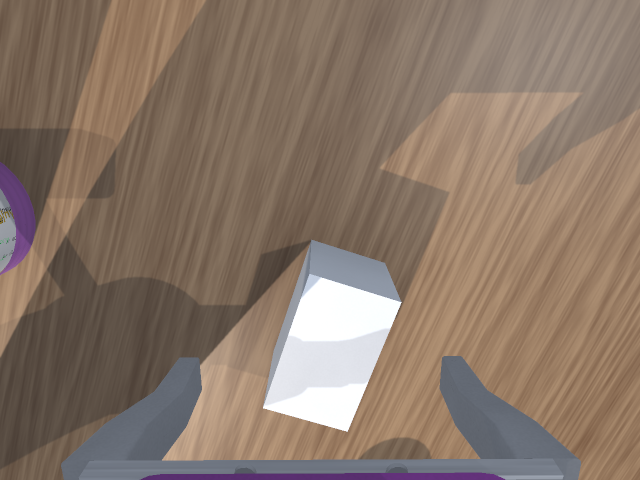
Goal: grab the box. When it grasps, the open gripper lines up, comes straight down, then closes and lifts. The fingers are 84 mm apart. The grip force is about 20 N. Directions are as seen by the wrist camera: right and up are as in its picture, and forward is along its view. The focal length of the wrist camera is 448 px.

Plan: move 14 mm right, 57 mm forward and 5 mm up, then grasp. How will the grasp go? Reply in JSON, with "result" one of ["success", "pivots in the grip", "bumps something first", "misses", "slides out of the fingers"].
{"result": "success"}

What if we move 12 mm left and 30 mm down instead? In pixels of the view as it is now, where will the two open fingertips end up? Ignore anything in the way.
[166, 460] and [406, 459]

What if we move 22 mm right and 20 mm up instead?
[264, 316] and [504, 315]

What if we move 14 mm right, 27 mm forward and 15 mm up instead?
[253, 319] and [457, 318]
